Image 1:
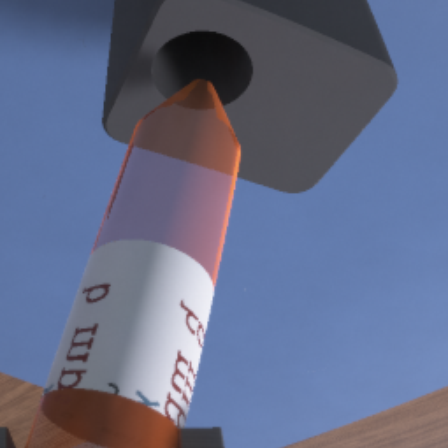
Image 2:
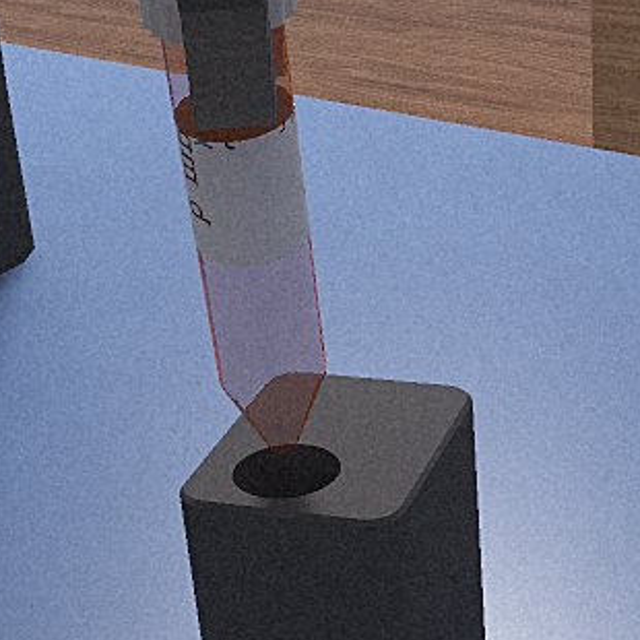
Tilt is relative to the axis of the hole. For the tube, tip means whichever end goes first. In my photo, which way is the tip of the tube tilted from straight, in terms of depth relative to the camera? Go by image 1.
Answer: Away from the camera
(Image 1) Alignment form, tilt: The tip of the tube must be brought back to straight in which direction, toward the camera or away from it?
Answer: The tip must be brought back 2° toward the camera.
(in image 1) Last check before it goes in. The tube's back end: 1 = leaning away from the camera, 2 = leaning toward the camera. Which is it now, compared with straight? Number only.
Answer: 2
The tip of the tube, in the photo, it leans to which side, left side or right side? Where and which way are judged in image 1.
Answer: right
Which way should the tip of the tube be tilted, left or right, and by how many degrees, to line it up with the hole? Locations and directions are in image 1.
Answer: Left, 11 degrees
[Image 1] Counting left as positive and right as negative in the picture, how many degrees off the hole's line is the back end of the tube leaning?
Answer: 11°
